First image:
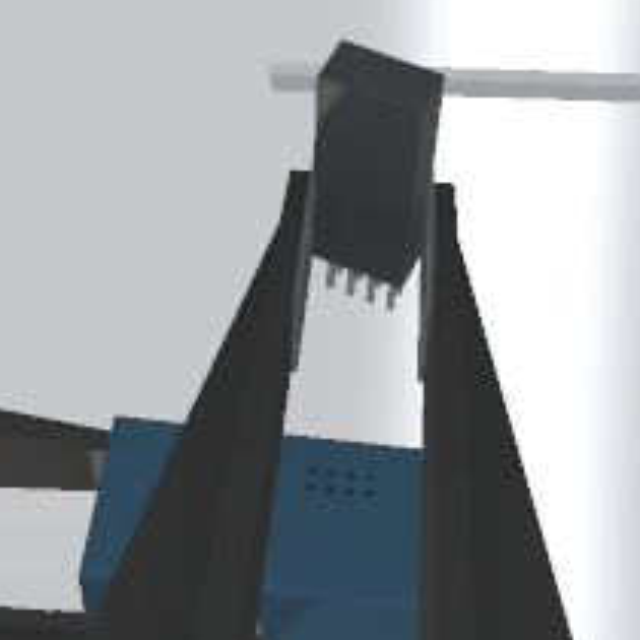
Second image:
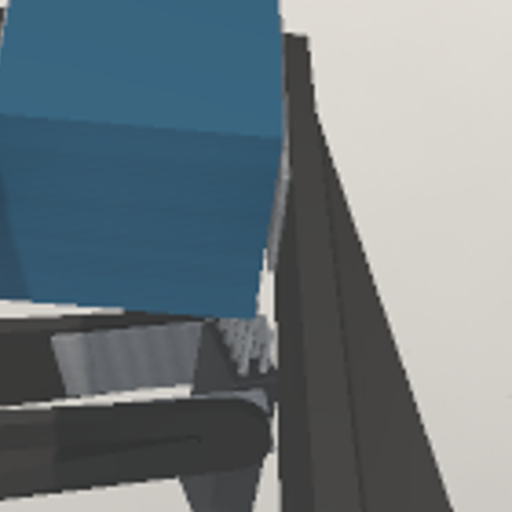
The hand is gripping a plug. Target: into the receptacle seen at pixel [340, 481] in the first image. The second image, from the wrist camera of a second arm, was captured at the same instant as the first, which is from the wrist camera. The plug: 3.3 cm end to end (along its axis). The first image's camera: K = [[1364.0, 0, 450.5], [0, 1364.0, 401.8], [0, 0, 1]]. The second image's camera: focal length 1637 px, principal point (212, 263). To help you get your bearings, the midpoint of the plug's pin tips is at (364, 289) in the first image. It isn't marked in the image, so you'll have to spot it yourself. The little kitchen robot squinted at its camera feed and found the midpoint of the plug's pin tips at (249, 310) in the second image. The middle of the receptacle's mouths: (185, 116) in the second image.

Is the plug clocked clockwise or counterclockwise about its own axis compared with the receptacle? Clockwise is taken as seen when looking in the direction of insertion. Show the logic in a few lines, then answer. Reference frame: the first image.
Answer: Across its tip, its midline runs from (331, 277) to (397, 301)
Matched to the receptacle, that would run from (329, 285) to (399, 292)
So it's rolled about 19° clockwise
Answer: Clockwise
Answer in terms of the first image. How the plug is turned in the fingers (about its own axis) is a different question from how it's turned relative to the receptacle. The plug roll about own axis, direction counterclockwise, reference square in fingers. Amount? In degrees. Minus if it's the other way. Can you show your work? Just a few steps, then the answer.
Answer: Across its tip, its midline runs from (331, 277) to (397, 301)
Square in the fingers, that would run from (328, 286) to (399, 292)
So it's rolled about 20° clockwise
Answer: -20
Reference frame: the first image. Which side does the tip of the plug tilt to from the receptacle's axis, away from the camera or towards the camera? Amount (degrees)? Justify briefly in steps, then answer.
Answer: If it were straight, the plug would be seen about 41° from end-on
It's seen about 39° from end-on
Its tail end leans 41 - 39 = 2° towards the camera, so its tip points away from the camera
Answer: Away, 2°
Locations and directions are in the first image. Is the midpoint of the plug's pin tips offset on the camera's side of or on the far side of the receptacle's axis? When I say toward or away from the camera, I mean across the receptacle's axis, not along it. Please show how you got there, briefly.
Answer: The first image: tip at (364, 289), receptacle at (340, 481)
The second image: tip at (249, 310), receptacle at (185, 116)
Let g be the gap along the axis, d the offset away from the first image's camera, and s the offset to the right in the first image
s ≈ -0.4 mm
In the first image it looks 22.8 mm out along the axis: 0.54 g + 0.84 d = 22.8
In the second image it looks 21.4 mm out along the axis: 0.8 g - 0.04 d - 0.6 s = 21.4
Solving: g = 26.9 mm, d = 9.8 mm
Answer: Far side
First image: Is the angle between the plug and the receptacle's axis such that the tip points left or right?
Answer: Right
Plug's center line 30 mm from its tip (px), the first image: (379, 99)
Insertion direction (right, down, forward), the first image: [-0.14, 0.59, 0.80]
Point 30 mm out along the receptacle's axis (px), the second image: (163, 322)
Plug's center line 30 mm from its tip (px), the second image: (215, 486)
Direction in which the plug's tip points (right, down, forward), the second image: [0.13, -0.76, -0.64]
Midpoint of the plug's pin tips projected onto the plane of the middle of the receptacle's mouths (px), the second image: (278, 124)
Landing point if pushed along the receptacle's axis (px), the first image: (346, 421)
